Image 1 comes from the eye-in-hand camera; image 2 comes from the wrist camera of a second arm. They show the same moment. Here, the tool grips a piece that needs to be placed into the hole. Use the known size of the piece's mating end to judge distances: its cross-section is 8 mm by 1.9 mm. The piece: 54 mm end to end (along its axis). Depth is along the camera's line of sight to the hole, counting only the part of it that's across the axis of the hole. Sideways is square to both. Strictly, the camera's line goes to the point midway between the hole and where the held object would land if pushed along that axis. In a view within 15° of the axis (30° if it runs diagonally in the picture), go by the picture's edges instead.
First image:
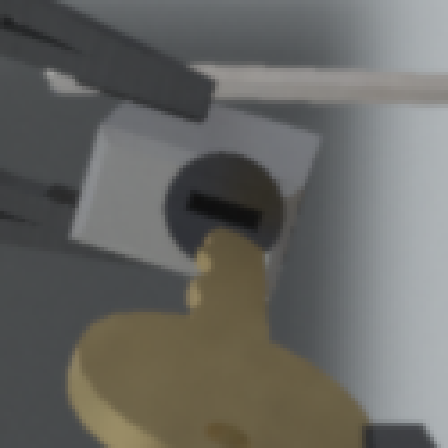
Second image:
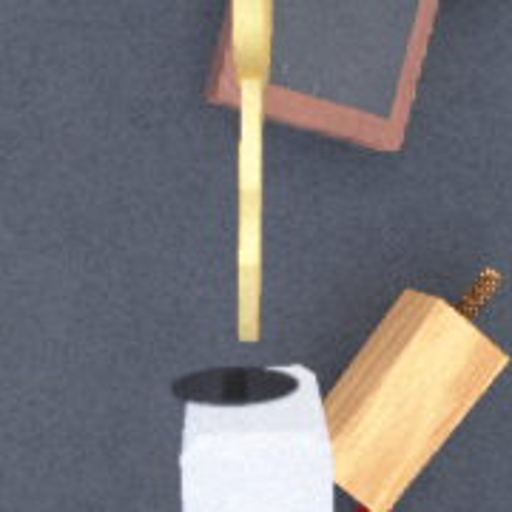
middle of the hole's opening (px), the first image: [224, 211]
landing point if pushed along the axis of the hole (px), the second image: [249, 380]
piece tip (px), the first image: [227, 238]
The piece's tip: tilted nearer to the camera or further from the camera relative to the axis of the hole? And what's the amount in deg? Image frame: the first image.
nearer, 1°
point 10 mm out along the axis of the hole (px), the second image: [231, 295]
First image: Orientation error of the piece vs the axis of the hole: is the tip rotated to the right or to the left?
left
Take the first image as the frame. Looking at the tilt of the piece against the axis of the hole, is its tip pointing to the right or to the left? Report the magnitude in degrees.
left, 8°
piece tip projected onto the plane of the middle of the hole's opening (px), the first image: [233, 227]
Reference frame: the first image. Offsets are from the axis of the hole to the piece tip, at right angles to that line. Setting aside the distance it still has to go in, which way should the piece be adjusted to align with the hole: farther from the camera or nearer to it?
Nearer
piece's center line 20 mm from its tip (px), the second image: [251, 154]
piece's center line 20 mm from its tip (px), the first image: [226, 310]
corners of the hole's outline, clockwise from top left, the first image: [191, 189], [263, 211], [257, 232], [185, 210]
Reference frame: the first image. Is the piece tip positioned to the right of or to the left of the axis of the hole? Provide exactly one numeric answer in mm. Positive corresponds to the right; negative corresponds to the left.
+2
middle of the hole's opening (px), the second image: [235, 385]
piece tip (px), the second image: [248, 339]
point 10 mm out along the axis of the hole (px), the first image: [211, 234]
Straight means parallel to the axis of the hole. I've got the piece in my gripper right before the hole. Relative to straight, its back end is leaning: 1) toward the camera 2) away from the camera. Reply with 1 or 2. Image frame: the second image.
2
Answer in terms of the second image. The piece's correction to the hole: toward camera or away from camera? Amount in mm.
Toward camera, 2 mm.
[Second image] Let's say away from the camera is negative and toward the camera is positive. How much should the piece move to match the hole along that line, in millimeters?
+2 mm
